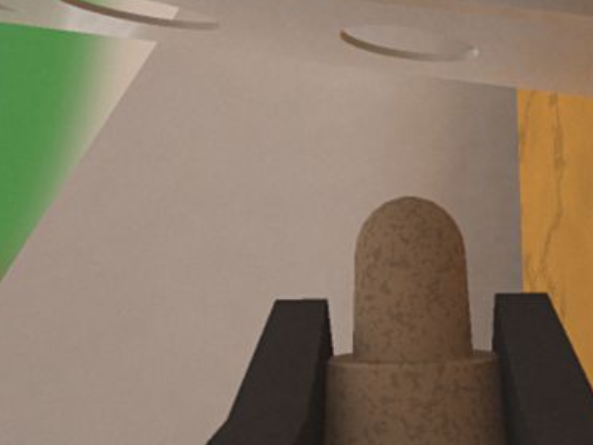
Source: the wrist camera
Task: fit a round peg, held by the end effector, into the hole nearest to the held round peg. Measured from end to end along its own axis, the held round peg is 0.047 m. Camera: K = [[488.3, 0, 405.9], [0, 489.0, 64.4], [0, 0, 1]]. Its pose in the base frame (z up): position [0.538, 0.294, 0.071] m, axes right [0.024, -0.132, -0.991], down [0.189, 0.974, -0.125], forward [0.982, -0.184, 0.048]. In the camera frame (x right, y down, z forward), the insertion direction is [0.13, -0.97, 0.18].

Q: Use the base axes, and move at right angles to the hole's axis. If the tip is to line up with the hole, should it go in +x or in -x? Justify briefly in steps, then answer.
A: Move right ≈ -3.9 mm, along [0.03, 0.00, -1.00]
Move away from the camera ≈ -16.6 mm, along [1.00, 0.00, 0.03]
x: -3.9 × 0.03 + -16.6 × 1.0 = -16.7 mm
=> -x
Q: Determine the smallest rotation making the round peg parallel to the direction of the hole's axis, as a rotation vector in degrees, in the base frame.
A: [9, 0, -15]
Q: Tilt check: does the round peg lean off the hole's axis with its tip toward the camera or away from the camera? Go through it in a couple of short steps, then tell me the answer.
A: If it were straight, the round peg would be seen about 94° from end-on
It's seen about 79° from end-on
Its tail end leans 94 - 79 = 15° toward the camera, so its tip points away from the camera
=> Away
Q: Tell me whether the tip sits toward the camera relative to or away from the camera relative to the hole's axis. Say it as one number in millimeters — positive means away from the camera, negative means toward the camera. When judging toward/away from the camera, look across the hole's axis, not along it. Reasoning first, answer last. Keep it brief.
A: Tip at (408, 198), hole at (408, 45)
Gap along the axis ≈ 27.9 mm
Pushed straight in, it lands at (425, 65)
Its miss has a component of 17.1 px away from the camera
Scale that way ≈ 1.03 px/mm
Offset = 17.1 / 1.03 = 16.6 mm
=> +16.6
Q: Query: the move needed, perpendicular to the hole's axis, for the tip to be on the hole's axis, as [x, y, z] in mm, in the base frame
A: [-16.7, 0.0, 3.4]
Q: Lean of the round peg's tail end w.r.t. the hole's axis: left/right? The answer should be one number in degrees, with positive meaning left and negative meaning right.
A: -9
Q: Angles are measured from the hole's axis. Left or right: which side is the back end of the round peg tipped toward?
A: Right
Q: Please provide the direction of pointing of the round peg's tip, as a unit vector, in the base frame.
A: [0.26, -0.95, 0.16]
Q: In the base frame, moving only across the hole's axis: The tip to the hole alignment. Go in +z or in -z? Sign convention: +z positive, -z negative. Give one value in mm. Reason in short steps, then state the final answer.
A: Move right ≈ -3.9 mm, along [0.03, 0.00, -1.00]
Move away from the camera ≈ -16.6 mm, along [1.00, 0.00, 0.03]
z: -3.9 × -1.0 + -16.6 × 0.03 = 3.4 mm
=> +3.4
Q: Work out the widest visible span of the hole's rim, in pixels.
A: 140 px
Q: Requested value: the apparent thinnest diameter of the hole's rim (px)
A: 31 px
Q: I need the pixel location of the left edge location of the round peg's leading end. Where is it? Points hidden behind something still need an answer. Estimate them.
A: (398, 198)
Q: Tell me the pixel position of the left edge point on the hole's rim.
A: (339, 36)
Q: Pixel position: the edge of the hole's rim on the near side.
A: (409, 27)
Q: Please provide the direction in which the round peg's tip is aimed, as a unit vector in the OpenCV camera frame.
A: [-0.03, -0.90, 0.44]
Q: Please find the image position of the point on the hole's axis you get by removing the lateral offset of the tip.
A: (386, 203)
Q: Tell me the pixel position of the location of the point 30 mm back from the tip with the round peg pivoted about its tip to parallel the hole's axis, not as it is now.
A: (388, 357)
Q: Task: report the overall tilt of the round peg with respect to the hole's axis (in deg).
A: 18°
